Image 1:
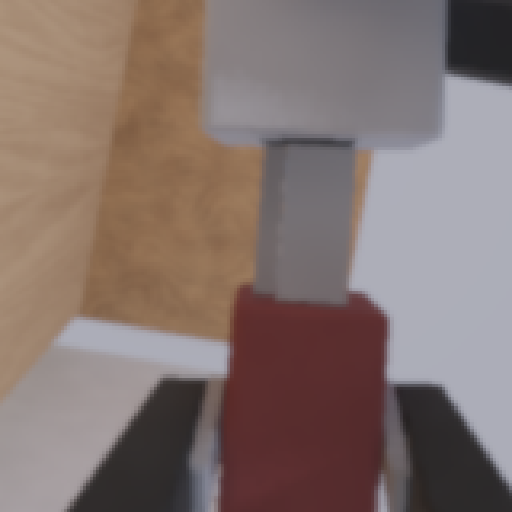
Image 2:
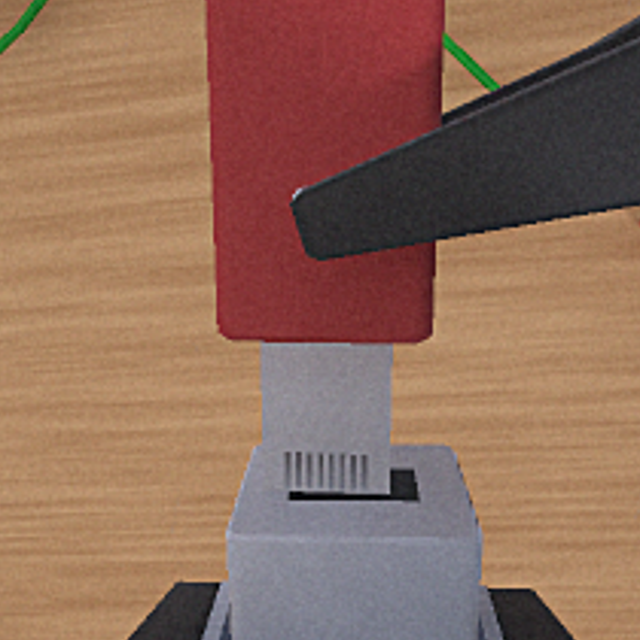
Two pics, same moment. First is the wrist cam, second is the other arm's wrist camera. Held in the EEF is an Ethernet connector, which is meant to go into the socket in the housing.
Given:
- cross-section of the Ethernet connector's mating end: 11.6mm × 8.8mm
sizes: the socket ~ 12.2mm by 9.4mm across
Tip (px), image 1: [318, 147]
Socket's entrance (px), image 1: [318, 142]
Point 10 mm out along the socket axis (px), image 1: [315, 244]
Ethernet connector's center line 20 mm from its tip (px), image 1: [303, 347]
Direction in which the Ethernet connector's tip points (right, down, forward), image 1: [0.08, -0.99, 0.08]
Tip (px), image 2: [328, 480]
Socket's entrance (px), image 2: [353, 483]
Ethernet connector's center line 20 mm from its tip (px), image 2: [329, 272]
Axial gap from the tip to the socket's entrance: 0.4 mm
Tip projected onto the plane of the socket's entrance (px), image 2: [328, 483]
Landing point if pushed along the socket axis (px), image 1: [318, 143]
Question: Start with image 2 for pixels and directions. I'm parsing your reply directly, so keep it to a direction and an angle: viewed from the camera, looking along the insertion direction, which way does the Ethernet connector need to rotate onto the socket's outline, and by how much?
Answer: counterclockwise 3.0°
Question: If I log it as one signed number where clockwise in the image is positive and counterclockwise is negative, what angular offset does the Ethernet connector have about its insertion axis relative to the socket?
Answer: 3.0°
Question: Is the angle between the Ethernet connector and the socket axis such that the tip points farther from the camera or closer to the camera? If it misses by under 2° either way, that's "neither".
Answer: Closer
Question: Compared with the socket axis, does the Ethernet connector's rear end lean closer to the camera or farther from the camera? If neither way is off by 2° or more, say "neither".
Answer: Farther
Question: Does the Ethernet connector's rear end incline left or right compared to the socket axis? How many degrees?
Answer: 0.2° right
